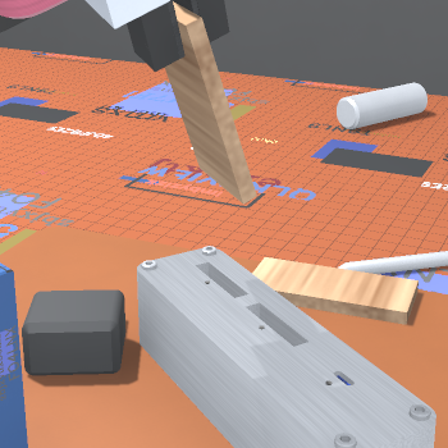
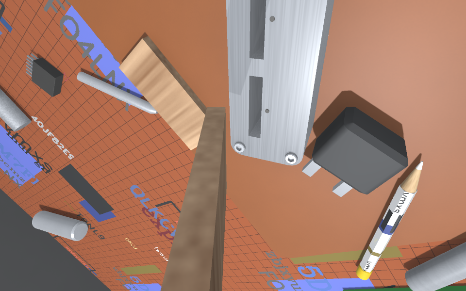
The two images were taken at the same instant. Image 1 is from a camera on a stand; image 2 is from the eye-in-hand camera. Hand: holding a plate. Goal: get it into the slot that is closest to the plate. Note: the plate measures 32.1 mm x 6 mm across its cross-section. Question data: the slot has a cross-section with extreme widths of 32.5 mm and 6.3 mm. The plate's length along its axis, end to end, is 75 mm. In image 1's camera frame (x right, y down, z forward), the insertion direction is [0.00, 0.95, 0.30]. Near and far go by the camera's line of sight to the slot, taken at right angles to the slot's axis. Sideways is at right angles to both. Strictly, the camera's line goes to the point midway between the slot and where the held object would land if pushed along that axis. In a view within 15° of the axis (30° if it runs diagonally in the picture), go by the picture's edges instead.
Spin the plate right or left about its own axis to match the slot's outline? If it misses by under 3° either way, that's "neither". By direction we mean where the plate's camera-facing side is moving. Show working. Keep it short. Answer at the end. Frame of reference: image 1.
Across its tip, its midline runs from [220, 185] to [234, 178]
Matched to the slot, that would run from [220, 185] to [234, 178]
So it's rolled about 0°
=> neither

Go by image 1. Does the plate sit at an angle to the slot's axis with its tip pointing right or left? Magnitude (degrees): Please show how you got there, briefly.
Tip at [227, 182]
50 mm back along its center line: [190, 71]
If it were straight, that would be at [227, 51]
The difference has a component of 35.8 px left
At about 2.85 px/mm, that's 35.8 / 2.85 = 12.6 mm
Its tail end leans asin(12.6 / 50) = 15° that way, so its tip points right
=> Right, 15°

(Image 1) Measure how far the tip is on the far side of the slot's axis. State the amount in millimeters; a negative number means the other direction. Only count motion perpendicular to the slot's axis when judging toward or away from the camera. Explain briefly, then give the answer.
Image 1: tip at [227, 182], slot at [220, 279]
Image 2: tip at [217, 150], slot at [255, 108]
Let g be the gap along the axis, d the offset away from image 1's camera, and s the offset to the right in image 1
s ≈ 2.6 mm
In image 1 it looks 36.2 mm out along the axis: 0.89 g + 0.45 d = 36.2
In image 2 it looks 19.3 mm out along the axis: 0.54 g + 0.84 d = 19.3
Solving: g = 43.0 mm, d = -4.7 mm
=> -4.7

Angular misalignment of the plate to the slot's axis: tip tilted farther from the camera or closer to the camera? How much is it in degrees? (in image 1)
Farther, 18°

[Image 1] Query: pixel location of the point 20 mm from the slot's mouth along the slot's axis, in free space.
[220, 232]

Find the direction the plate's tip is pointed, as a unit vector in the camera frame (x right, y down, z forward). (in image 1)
[0.24, 0.79, 0.57]

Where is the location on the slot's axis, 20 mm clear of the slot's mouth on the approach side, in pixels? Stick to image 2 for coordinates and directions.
[240, 129]

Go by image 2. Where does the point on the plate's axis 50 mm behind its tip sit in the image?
[203, 272]

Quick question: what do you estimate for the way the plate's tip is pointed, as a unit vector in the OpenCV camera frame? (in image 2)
[0.01, -0.47, 0.88]

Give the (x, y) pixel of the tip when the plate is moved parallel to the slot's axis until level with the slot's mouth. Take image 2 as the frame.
[255, 99]

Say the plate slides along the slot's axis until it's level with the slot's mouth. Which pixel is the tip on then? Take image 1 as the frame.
[227, 284]

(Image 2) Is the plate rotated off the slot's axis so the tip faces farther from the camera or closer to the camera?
Farther

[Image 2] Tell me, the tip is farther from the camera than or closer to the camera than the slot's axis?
Closer
